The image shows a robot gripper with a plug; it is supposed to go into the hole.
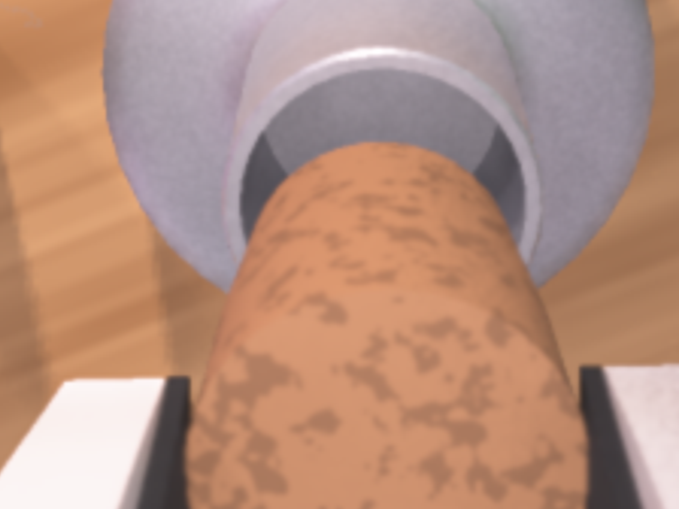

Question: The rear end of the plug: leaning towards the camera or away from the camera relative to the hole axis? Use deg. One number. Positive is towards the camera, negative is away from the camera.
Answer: -2.7
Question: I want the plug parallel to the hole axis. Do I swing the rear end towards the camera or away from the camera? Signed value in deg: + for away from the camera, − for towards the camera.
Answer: -2.7
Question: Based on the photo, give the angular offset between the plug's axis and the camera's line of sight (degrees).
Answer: 23.2
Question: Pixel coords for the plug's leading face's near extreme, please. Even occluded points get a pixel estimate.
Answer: [377, 142]
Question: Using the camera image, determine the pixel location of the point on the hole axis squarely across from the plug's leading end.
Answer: [384, 252]
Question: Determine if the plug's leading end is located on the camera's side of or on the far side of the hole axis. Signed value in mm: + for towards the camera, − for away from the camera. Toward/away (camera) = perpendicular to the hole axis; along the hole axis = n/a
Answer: -1.2
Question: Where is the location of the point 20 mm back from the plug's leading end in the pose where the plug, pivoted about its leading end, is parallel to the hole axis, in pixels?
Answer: [383, 362]
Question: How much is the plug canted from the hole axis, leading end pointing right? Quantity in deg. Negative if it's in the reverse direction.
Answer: -0.1
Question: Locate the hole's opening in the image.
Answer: [383, 207]
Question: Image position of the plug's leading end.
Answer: [381, 266]
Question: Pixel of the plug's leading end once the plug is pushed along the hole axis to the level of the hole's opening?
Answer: [380, 220]
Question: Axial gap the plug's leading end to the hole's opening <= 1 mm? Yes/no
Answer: No
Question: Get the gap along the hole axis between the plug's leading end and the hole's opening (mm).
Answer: 11.6
